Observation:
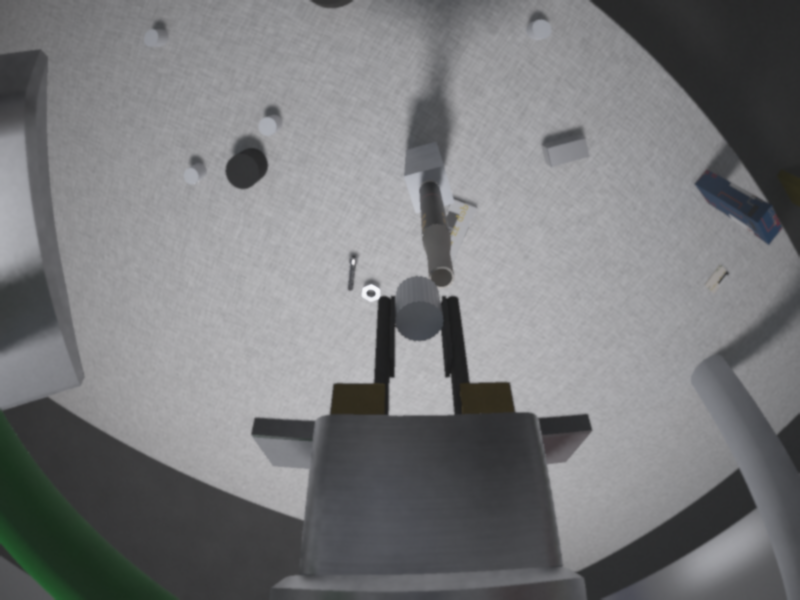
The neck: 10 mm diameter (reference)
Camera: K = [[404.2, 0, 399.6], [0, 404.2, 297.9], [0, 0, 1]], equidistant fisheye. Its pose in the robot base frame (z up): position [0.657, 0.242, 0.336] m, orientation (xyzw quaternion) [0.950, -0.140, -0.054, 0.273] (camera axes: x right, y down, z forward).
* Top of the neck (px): x=441, y=277
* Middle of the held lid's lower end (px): x=417, y=295
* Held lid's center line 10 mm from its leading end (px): x=418, y=309
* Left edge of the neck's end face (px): x=428, y=278
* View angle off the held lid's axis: 30 degrees
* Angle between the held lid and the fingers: 15 degrees
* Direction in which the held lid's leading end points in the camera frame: [0.00, -0.50, 0.87]

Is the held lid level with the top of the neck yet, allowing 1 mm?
No
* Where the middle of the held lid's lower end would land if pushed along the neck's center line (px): x=417, y=279
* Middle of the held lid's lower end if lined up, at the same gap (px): x=443, y=294

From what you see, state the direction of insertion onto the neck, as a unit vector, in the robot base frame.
[0.00, 0.00, -1.00]

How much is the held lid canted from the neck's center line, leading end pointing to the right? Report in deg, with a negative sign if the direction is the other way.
-2

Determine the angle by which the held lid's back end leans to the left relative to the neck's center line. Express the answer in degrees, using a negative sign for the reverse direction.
-2

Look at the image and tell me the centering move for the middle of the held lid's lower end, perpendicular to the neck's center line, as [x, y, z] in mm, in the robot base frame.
[9.2, -2.2, 0.0]

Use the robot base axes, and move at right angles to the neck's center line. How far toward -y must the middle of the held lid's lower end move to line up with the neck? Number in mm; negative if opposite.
2

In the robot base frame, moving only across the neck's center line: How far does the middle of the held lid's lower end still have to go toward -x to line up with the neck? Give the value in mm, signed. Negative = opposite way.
-9

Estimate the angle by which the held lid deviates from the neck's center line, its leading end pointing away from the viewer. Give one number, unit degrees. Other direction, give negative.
2

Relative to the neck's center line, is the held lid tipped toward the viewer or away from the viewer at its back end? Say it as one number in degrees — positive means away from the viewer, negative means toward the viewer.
-2

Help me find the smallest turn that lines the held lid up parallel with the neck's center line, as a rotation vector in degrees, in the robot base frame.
[2, -2, 0]
